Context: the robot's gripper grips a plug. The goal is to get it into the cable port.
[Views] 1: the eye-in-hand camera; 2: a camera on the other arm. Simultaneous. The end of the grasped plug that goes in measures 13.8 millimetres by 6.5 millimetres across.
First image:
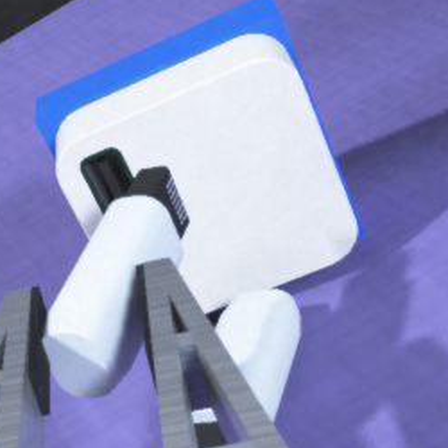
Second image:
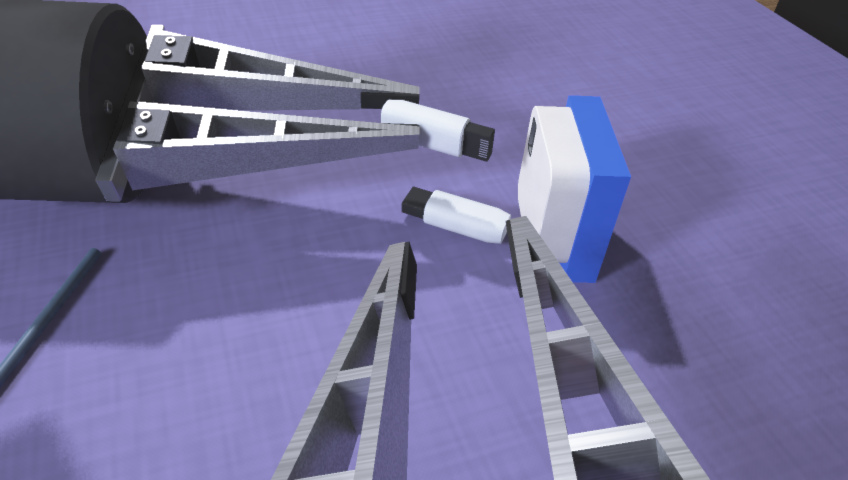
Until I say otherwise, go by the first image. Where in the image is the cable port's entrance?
(112, 185)

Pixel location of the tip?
(164, 196)

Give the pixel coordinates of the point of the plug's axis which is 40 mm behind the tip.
(94, 332)

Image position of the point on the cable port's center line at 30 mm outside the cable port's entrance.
(119, 257)

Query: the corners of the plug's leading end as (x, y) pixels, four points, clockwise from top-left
(136, 168), (167, 163), (191, 223), (161, 227)

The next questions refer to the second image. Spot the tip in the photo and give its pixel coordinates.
(491, 145)

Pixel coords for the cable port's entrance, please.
(532, 136)

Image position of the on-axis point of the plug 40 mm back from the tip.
(403, 120)

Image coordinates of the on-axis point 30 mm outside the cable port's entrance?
(462, 134)

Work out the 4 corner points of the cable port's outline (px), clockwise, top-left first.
(533, 118), (536, 127), (530, 155), (528, 145)

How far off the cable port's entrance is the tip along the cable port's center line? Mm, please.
19.0 mm

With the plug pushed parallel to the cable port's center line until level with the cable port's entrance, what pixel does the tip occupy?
(536, 147)

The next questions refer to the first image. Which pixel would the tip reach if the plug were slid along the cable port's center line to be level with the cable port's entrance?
(157, 154)

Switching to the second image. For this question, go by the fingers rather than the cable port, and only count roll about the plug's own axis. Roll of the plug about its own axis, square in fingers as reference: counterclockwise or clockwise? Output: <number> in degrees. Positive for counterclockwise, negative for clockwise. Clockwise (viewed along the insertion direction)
9

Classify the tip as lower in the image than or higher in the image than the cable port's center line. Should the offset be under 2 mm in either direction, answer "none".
Lower

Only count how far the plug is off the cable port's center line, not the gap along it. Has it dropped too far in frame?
Yes

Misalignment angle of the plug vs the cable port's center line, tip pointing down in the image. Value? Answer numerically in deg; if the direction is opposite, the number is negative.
13

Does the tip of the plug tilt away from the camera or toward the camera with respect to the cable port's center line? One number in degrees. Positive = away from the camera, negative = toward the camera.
-19

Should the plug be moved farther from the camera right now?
Yes
